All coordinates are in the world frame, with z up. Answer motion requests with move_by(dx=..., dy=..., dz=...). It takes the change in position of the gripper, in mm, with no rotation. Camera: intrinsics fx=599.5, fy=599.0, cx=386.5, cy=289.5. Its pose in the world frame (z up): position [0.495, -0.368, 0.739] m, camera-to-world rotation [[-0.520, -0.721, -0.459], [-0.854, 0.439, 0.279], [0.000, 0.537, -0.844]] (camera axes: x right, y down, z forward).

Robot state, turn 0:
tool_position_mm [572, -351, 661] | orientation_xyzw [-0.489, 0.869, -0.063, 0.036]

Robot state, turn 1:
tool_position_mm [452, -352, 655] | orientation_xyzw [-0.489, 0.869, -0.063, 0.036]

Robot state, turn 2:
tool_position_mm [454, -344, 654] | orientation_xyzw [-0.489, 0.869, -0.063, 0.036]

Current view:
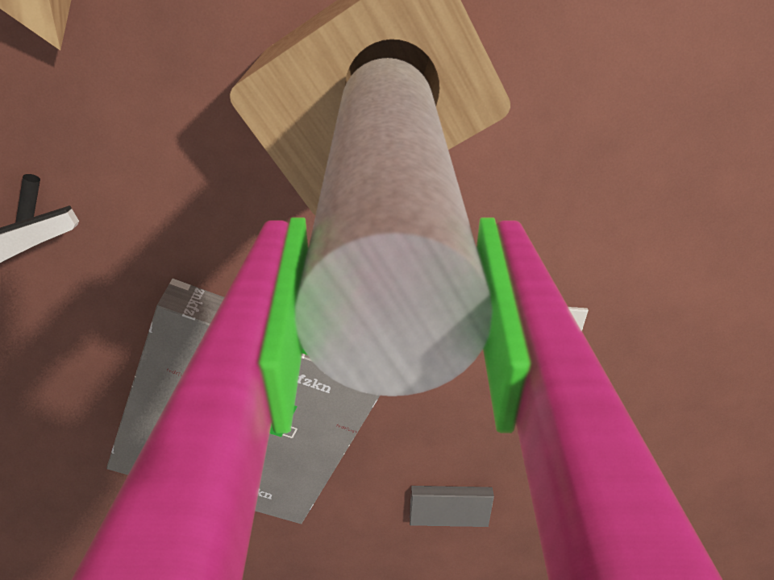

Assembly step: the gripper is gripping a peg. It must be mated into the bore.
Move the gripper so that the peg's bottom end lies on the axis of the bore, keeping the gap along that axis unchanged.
move_by(dx=1, dy=-2, dz=0)
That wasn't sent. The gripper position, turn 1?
[452, -352, 655]
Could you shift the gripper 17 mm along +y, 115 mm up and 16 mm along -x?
move_by(dx=-16, dy=17, dz=115)
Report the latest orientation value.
[-0.489, 0.869, -0.063, 0.036]
